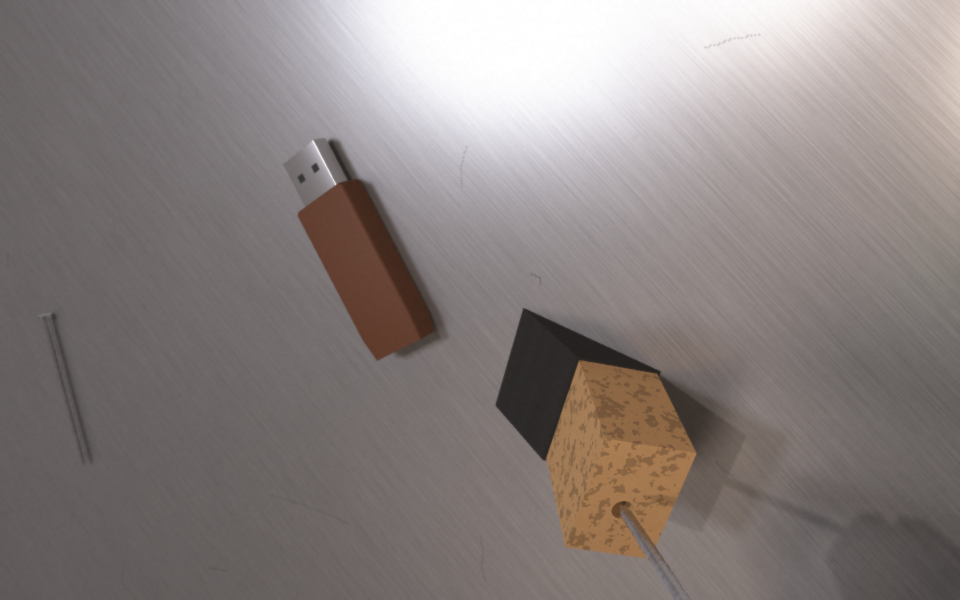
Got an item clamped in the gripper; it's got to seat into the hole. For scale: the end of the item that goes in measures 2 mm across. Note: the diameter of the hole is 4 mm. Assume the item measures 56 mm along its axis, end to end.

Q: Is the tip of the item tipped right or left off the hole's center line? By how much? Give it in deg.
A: 9° left

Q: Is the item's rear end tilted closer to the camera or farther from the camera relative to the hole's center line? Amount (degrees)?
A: 9° closer

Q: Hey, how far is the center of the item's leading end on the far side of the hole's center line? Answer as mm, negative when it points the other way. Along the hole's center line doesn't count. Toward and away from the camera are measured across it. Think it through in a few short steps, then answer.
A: Tip at (620, 505), hole at (622, 509)
Gap along the axis ≈ 5.7 mm
Pushed straight in, it lands at (613, 483)
Its miss has a component of 28.2 px closer to the camera
Scale that way ≈ 4.35 px/mm
Offset = 28.2 / 4.35 = 6.5 mm
So: -6.5
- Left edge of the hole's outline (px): (611, 513)
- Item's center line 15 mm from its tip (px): (654, 556)
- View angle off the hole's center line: 44°
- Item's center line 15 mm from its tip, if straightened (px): (642, 574)
